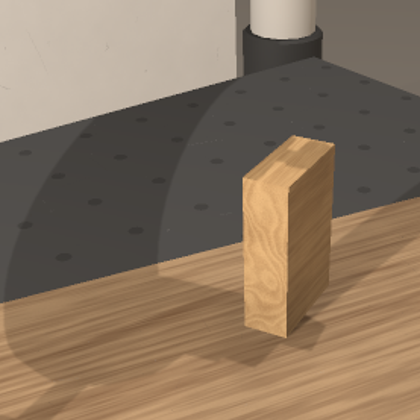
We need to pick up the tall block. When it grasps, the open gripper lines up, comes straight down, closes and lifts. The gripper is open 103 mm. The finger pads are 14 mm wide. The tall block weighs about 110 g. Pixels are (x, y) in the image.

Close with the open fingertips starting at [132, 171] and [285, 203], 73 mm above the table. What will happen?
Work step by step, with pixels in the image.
Way in: a finger hits the tall block at [283, 168].
Answer: A finger hits the tall block on the way in.
